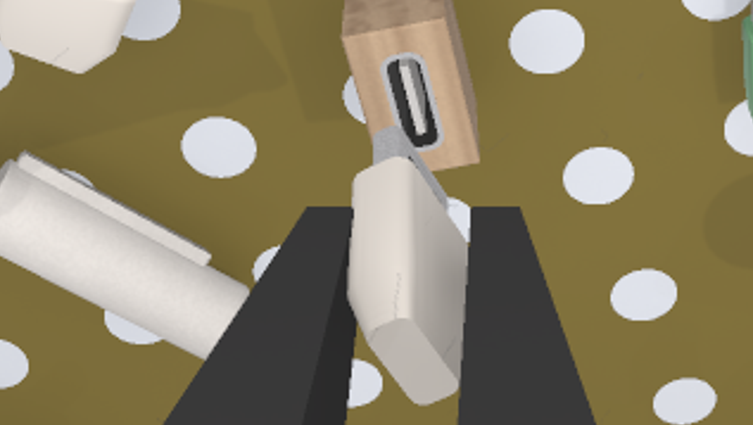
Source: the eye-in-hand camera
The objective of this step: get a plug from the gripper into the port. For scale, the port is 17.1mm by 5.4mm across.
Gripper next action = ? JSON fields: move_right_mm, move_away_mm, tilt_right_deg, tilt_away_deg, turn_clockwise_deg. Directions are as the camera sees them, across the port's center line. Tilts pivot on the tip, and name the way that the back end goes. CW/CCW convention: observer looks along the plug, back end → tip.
{"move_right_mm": 0.3, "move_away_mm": -0.1, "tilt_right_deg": -1, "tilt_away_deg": 0, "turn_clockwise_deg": 16}
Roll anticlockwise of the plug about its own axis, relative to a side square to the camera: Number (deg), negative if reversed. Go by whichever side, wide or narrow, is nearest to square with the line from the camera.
28
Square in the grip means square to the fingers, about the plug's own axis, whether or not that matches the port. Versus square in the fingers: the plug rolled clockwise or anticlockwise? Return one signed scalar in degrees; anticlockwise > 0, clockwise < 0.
27
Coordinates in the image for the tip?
(410,168)
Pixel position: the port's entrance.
(412,103)
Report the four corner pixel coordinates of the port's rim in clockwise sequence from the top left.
(384,62), (417,55), (440,143), (408,149)
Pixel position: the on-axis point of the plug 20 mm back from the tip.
(411,254)
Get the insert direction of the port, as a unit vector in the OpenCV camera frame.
[-0.06, -0.49, 0.87]
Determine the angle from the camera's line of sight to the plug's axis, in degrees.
36°
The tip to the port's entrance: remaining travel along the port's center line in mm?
17 mm
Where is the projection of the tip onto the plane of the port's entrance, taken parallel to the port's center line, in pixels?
(411,104)
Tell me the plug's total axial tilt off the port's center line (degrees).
1°
